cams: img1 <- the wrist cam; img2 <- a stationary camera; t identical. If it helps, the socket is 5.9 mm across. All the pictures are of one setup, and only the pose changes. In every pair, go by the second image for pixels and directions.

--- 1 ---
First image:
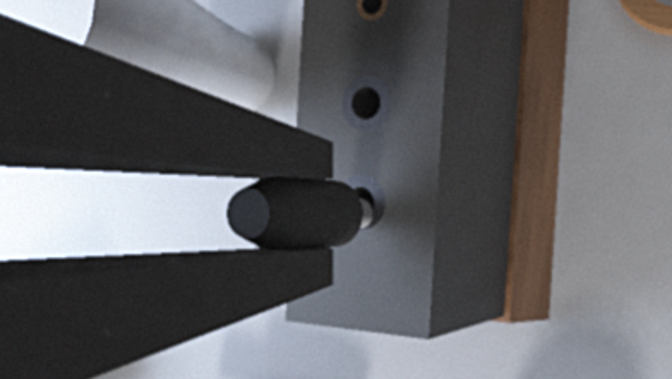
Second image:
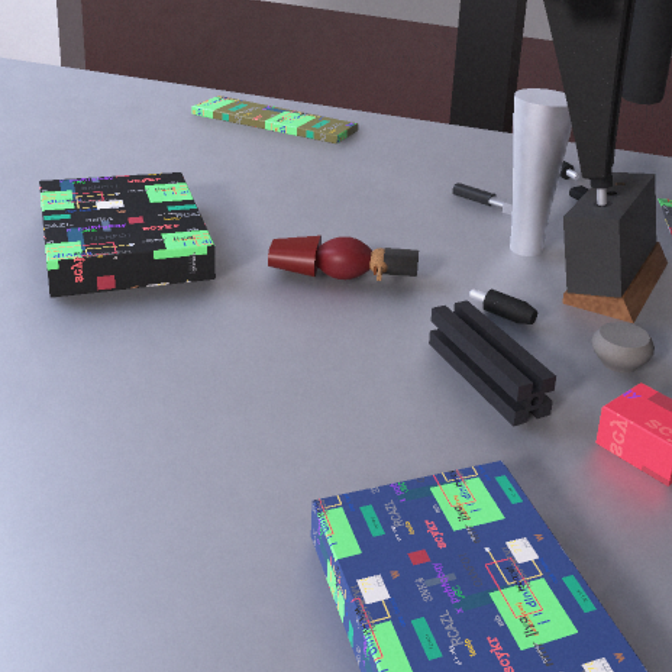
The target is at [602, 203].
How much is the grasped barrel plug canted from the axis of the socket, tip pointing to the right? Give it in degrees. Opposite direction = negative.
0
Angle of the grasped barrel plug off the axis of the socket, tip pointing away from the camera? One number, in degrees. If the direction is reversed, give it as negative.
0
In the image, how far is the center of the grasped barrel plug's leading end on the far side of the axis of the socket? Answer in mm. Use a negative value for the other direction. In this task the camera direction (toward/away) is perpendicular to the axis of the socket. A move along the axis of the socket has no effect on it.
-2.1
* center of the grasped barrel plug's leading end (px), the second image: [602, 204]
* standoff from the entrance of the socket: 0.2 mm

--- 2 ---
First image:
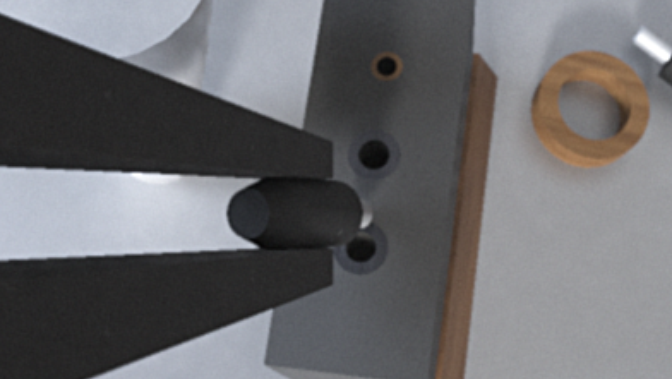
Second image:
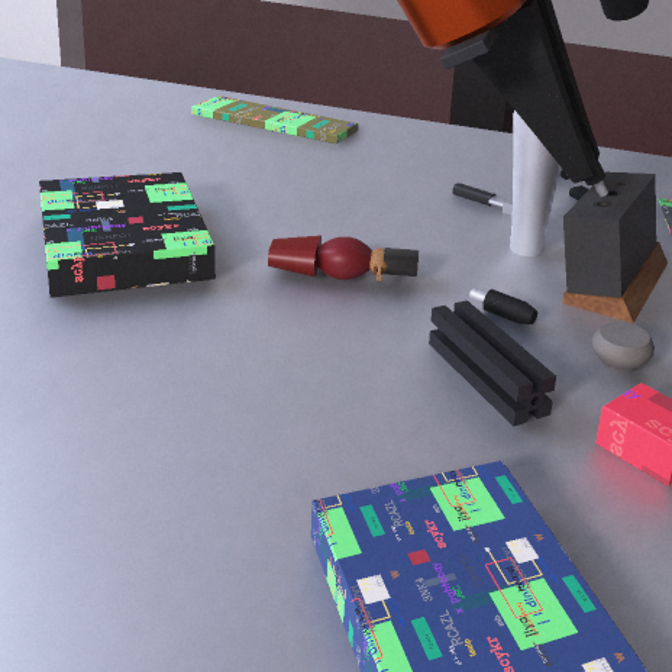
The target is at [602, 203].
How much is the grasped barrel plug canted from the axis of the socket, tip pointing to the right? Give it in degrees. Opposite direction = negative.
+23
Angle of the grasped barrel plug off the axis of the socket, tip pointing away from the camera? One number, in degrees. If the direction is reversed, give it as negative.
+11
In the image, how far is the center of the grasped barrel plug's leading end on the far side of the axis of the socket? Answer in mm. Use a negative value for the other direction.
+5.7
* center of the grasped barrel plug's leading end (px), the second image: [604, 194]
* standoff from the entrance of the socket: 3.3 mm

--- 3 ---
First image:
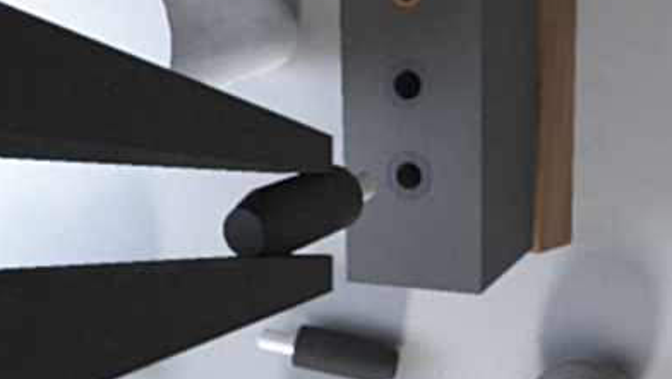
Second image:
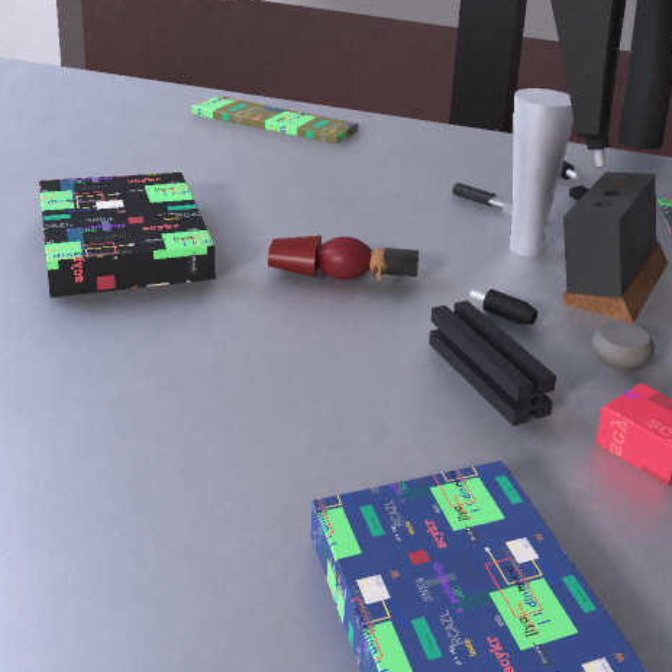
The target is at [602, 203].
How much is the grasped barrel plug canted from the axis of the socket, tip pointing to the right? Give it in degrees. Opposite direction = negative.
+5
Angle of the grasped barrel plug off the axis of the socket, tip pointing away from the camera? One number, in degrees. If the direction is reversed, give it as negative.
+1
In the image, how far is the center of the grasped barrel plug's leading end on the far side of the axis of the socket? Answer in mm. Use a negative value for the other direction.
+1.6
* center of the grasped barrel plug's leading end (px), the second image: [600, 166]
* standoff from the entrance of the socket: 21.0 mm

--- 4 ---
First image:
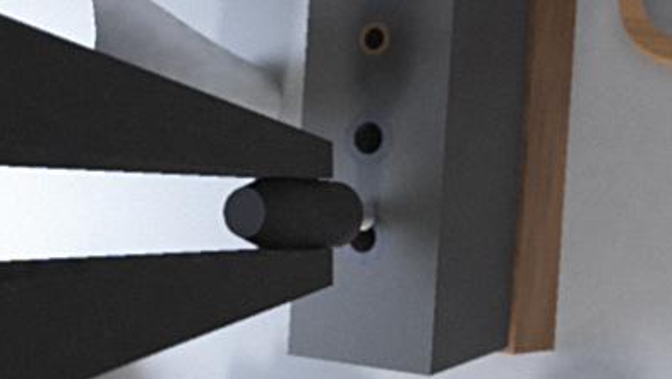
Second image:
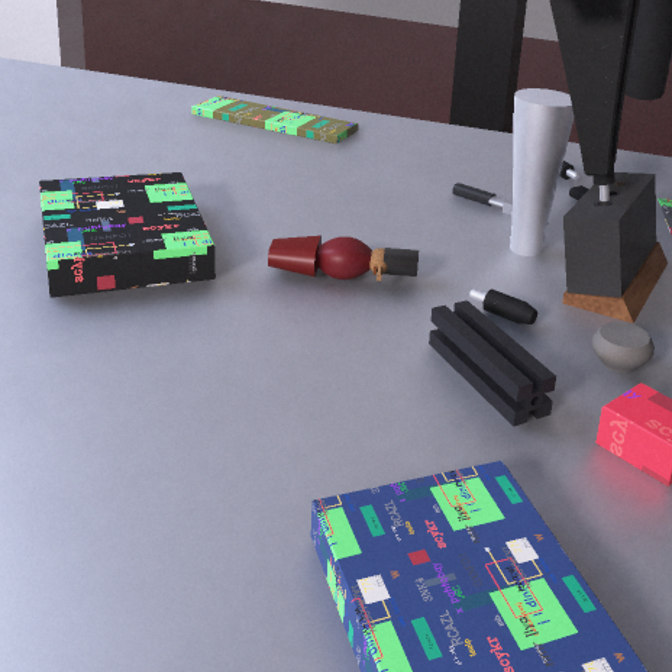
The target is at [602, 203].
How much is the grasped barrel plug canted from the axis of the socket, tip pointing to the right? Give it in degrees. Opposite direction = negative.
+1
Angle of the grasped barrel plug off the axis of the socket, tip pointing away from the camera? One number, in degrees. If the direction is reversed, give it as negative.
-1
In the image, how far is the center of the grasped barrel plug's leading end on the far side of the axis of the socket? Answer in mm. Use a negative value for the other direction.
+4.0
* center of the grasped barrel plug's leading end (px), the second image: [604, 201]
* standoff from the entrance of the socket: 0.2 mm

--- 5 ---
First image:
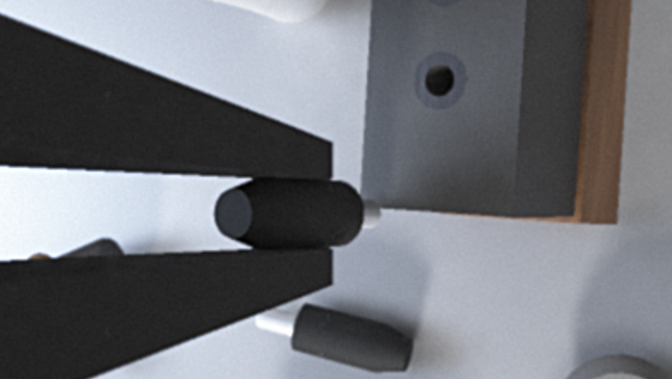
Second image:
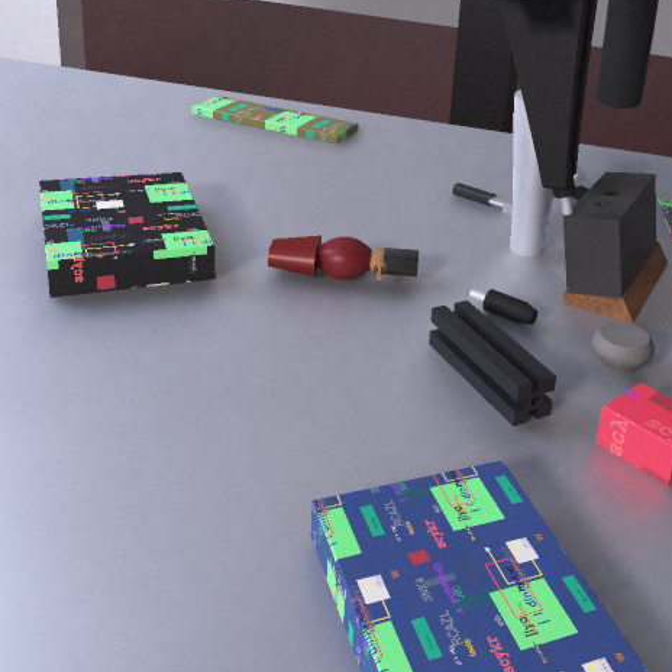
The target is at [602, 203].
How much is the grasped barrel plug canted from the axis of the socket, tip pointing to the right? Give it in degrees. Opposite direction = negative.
+7
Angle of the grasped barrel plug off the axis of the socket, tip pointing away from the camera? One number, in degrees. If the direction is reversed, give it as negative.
-2
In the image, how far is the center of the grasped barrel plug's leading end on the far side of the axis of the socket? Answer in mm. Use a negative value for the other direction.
-20.5
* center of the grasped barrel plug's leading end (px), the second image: [568, 214]
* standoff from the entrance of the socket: 1.8 mm
